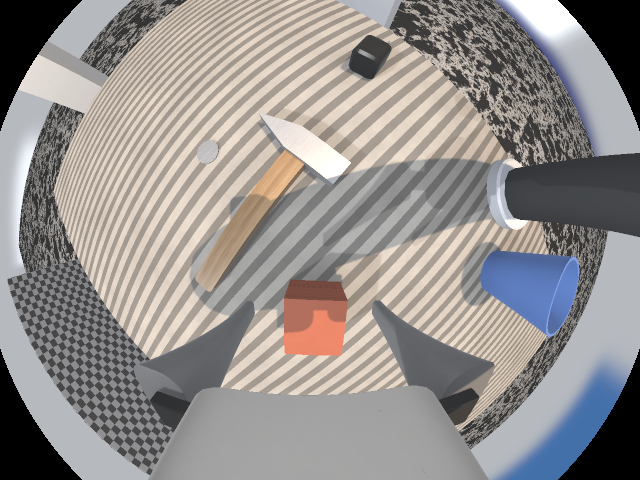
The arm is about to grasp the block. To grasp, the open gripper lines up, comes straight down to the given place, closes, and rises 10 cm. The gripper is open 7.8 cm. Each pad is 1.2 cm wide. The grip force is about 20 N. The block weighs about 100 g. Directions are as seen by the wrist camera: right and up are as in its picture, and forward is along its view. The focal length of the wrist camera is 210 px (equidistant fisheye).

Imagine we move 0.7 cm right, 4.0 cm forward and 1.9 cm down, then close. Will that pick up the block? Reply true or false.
true
